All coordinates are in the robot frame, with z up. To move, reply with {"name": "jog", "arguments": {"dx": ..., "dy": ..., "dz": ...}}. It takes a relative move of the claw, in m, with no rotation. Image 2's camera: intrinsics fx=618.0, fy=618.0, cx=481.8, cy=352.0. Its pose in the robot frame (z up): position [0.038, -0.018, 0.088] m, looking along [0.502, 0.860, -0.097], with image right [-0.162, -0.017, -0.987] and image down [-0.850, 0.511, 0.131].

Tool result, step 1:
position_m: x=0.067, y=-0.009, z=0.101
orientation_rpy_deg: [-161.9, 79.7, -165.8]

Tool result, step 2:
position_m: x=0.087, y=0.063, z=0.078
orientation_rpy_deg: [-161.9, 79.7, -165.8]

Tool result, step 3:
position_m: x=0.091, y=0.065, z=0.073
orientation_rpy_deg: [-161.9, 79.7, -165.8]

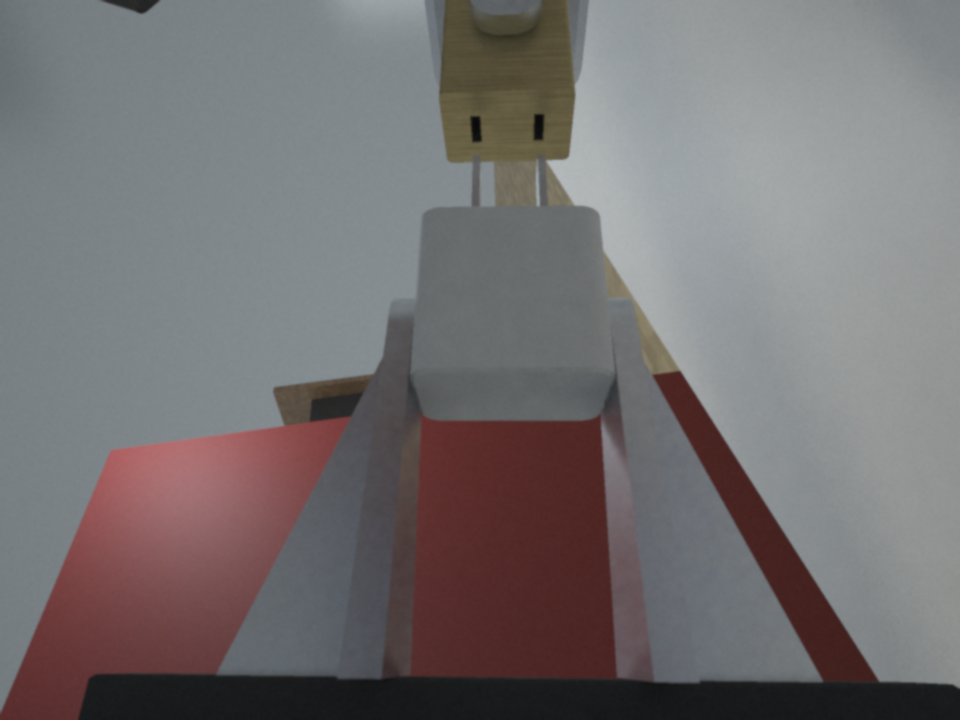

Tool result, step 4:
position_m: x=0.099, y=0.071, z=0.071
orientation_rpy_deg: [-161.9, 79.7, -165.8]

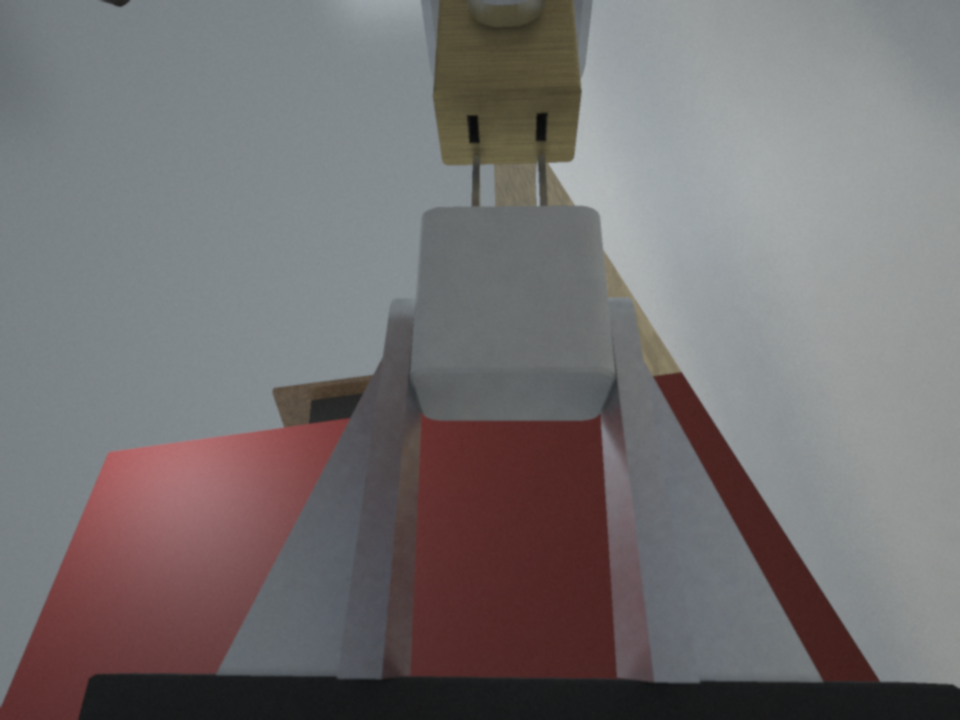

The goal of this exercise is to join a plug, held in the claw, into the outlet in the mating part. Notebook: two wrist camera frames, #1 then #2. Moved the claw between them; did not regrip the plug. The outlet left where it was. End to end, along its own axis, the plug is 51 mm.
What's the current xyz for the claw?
x=0.099, y=0.071, z=0.071
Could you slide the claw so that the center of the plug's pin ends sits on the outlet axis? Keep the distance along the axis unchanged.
{"name": "jog", "arguments": {"dx": 0.000, "dy": -0.009, "dz": 0.001}}
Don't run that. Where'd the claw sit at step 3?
x=0.091, y=0.065, z=0.073
